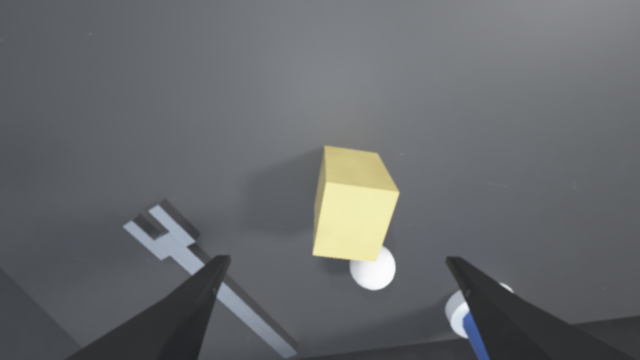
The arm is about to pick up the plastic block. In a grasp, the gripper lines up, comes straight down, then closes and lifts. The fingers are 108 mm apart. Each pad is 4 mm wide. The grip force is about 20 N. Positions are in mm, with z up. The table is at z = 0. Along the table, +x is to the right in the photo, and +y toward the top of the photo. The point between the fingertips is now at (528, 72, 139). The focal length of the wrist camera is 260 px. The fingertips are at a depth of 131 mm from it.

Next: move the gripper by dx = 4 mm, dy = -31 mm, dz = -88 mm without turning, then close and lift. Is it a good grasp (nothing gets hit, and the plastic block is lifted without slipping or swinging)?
Yes

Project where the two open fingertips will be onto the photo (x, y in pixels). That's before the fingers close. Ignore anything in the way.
(272, 212) and (397, 213)

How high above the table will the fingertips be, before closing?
51 mm

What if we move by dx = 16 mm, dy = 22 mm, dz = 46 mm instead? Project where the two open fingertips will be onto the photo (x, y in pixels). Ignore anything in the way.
(227, 308) and (579, 310)

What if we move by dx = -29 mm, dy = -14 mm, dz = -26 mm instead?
(200, 244) and (375, 245)
